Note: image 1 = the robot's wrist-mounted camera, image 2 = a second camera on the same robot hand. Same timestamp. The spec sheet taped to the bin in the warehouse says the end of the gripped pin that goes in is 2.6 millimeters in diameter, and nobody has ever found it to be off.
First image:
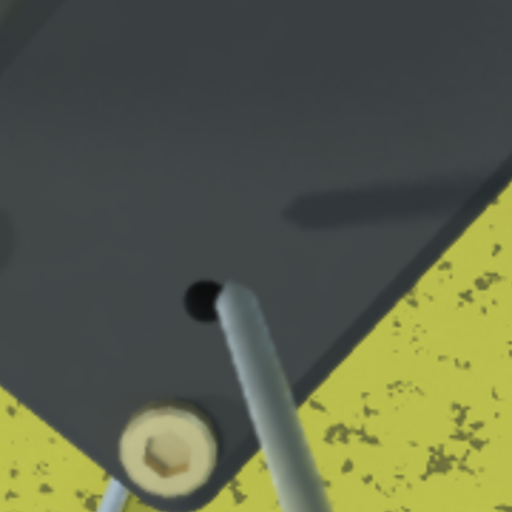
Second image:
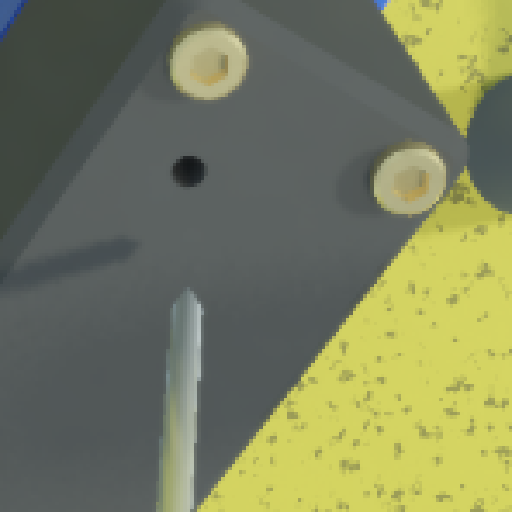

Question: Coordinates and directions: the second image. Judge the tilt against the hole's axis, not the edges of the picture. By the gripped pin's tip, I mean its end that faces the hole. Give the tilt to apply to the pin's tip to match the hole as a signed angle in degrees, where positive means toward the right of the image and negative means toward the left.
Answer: -10°

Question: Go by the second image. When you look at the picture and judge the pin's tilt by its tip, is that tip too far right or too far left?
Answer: The tip is too far right.

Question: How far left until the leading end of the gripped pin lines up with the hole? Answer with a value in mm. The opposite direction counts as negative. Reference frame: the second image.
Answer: -3.4

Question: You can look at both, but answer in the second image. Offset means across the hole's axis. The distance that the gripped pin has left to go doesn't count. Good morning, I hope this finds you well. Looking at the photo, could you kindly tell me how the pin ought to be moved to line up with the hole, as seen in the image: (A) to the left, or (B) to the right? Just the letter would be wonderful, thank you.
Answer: B

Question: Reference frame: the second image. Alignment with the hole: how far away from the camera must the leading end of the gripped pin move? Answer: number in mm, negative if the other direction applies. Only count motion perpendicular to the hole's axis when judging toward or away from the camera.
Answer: -5.0

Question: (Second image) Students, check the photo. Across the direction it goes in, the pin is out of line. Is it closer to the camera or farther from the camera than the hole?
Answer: Farther

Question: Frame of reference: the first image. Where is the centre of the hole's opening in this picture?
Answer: (206, 301)

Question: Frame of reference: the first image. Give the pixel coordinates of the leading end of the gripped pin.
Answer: (229, 283)

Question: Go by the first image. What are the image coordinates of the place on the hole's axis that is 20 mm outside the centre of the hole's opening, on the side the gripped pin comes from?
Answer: (184, 408)

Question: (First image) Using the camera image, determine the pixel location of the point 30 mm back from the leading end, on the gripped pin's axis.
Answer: (295, 474)

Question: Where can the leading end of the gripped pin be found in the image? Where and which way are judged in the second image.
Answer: (188, 289)

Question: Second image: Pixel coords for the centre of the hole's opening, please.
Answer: (188, 171)

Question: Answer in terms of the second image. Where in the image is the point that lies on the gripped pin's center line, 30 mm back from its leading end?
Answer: (175, 481)

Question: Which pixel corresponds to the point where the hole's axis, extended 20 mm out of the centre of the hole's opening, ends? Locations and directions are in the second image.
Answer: (225, 275)

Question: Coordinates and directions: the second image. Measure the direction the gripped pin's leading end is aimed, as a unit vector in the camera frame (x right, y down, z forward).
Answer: [0.11, -0.49, 0.86]

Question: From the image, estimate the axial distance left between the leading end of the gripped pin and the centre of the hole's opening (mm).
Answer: 11.7 mm

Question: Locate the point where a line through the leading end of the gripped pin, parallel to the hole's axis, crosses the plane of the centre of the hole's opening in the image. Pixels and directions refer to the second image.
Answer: (168, 229)

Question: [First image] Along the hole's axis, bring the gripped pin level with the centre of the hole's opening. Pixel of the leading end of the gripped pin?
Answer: (240, 227)

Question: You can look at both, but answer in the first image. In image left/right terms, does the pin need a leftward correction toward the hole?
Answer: Yes

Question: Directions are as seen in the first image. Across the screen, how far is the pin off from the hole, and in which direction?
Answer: 1.3 mm to the right
